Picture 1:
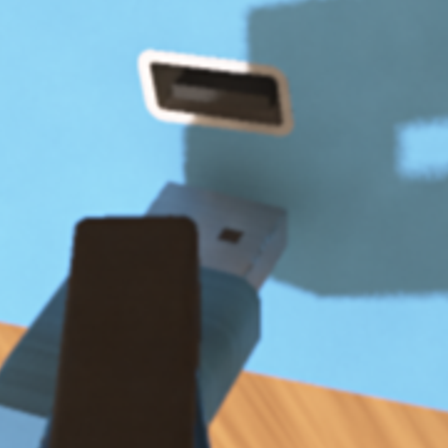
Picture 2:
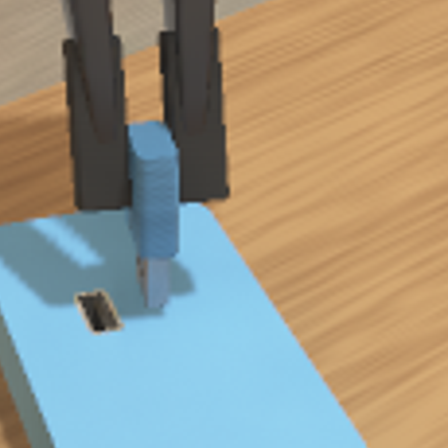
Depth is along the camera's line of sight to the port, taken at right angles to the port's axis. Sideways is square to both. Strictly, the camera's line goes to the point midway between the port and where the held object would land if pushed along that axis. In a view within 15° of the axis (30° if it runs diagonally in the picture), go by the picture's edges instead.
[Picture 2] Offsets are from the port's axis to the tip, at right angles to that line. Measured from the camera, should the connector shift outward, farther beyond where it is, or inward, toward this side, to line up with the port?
Inward

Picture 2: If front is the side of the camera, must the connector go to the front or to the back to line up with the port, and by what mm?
To the front, 3.6 mm.

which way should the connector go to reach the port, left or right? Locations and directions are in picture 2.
left

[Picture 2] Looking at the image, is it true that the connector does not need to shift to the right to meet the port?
Yes

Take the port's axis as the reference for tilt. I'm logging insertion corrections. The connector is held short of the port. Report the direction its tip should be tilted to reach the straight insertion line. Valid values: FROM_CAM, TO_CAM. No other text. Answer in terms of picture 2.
FROM_CAM

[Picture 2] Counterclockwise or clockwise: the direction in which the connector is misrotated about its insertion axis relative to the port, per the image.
clockwise

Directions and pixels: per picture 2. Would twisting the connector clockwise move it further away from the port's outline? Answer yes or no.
Yes

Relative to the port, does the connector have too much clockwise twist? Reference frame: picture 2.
Yes.
